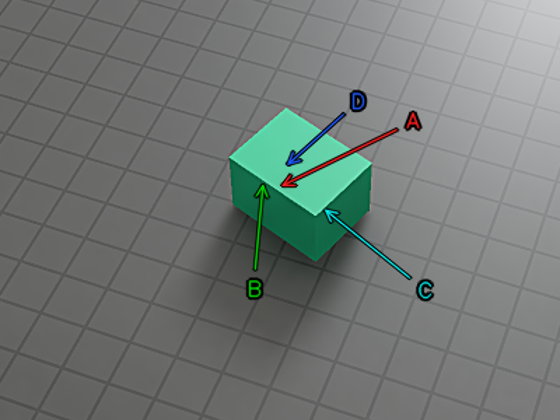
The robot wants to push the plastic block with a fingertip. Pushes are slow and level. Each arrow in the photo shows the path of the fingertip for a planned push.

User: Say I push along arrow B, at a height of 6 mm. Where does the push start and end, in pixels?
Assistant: From (255, 269) to (262, 185)

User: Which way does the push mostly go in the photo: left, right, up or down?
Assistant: up

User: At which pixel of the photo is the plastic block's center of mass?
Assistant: (300, 184)

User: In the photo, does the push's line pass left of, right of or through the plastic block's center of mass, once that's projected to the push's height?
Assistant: Left of it

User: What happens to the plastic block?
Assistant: It slides, and turns clockwise by about 30° (seen from above).
